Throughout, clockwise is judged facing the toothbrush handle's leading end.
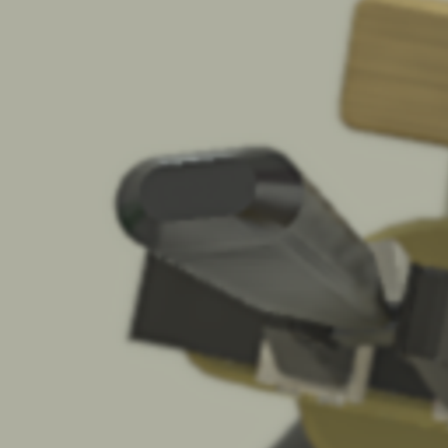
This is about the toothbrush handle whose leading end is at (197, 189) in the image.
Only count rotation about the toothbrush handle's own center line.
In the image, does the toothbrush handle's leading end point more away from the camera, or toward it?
Toward

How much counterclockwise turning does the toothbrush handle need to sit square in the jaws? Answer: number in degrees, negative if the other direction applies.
-16

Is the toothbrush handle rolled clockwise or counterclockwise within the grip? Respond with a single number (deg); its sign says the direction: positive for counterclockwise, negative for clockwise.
16
